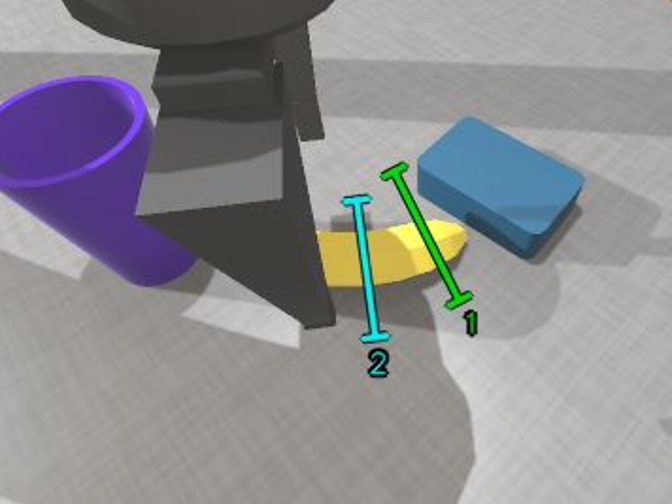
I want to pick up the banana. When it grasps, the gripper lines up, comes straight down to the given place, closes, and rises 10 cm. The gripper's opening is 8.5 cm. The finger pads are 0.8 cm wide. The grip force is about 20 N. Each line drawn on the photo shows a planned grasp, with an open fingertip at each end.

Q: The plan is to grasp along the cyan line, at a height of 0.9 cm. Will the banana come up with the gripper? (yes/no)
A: yes
